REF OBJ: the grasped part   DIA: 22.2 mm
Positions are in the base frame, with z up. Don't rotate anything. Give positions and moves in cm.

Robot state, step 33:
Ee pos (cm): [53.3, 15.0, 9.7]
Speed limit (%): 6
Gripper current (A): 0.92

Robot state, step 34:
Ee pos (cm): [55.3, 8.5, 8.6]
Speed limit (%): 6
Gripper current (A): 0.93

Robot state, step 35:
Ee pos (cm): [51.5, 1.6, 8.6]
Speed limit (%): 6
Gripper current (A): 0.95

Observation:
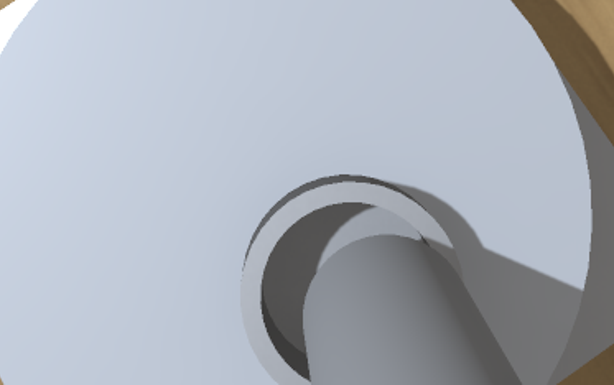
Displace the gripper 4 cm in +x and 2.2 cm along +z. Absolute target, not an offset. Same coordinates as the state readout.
[55.5, 1.6, 10.8]

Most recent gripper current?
0.95 A
